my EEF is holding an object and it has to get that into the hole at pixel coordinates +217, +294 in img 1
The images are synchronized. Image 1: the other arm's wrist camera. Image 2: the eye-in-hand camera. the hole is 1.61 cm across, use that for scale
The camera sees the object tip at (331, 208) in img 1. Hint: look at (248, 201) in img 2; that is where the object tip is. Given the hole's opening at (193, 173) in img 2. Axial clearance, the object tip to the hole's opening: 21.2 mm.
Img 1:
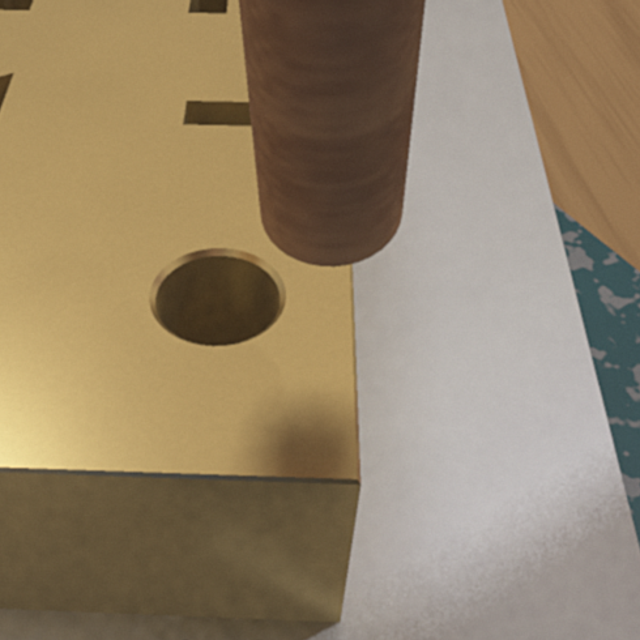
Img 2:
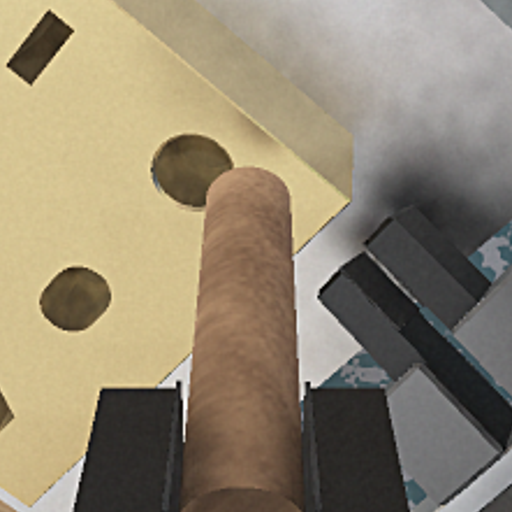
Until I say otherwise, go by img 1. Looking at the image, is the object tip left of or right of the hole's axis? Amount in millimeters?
right, 13 mm
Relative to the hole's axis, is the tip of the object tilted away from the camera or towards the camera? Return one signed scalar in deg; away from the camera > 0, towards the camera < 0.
+11
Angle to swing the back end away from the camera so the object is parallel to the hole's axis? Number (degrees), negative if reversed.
+11
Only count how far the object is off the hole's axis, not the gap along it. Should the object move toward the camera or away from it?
away
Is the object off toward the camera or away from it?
toward
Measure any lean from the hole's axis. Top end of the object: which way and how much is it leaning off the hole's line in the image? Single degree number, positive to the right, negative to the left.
-4°
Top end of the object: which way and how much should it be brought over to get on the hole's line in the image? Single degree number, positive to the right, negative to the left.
4°
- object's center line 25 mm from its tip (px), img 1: (331, 20)
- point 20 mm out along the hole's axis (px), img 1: (212, 170)
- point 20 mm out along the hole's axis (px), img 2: (172, 220)
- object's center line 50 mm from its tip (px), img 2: (243, 438)
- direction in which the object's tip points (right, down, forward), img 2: [-0.01, -0.53, 0.85]
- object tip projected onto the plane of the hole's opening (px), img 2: (261, 153)
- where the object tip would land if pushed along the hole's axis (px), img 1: (320, 340)
